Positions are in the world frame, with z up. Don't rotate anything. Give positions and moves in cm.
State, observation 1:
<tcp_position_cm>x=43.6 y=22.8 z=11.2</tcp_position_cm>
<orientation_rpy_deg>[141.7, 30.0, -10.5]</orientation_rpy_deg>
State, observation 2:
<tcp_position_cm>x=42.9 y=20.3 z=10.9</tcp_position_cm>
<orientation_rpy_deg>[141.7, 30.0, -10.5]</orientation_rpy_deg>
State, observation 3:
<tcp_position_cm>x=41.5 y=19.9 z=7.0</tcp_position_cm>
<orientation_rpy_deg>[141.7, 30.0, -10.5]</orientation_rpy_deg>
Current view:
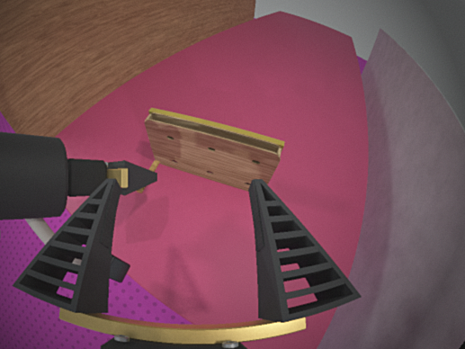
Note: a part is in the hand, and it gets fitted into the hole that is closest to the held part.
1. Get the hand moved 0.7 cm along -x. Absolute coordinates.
x=40.8 y=19.9 z=7.0

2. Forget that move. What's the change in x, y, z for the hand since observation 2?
x=-1.4 y=-0.4 z=-3.9

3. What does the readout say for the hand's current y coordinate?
19.9 cm
